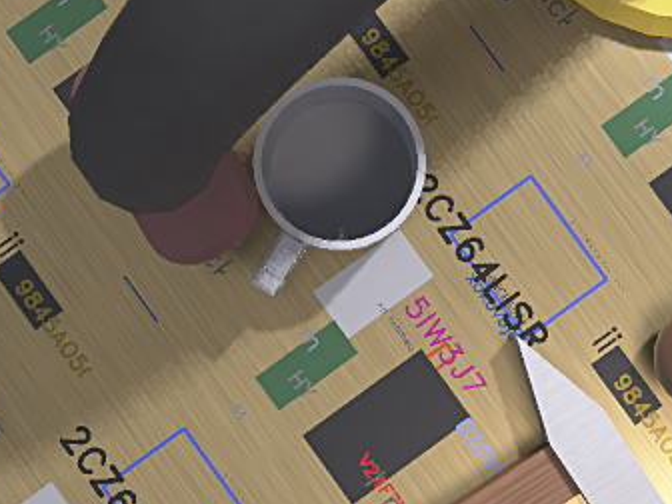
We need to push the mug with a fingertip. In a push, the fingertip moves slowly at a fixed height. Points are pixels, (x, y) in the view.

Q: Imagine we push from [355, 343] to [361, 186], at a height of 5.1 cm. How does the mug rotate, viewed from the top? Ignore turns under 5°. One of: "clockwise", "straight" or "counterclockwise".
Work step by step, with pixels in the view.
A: In the view, it goes mostly up.
The center of mass is at [333, 180].
The push's line passes right of the center of mass.
Pushing up, right of the center of mass, turns it counterclockwise.
Answer: counterclockwise
